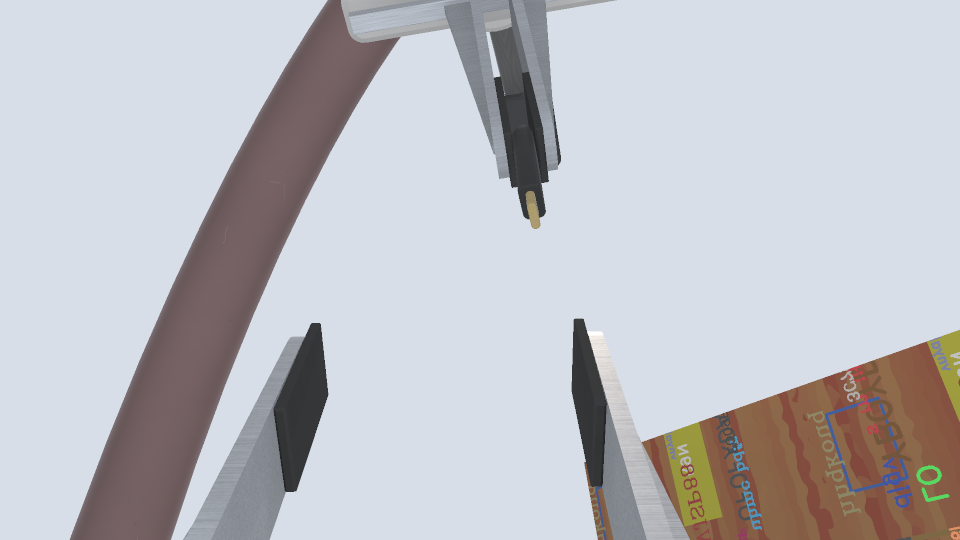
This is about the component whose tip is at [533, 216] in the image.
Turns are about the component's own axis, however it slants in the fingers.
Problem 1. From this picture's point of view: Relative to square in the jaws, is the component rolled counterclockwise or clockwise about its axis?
Counterclockwise
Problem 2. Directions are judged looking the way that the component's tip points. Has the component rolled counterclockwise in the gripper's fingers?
No
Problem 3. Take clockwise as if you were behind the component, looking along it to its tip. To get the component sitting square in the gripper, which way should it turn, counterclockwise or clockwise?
Counterclockwise
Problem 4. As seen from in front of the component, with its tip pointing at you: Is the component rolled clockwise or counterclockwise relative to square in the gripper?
Counterclockwise
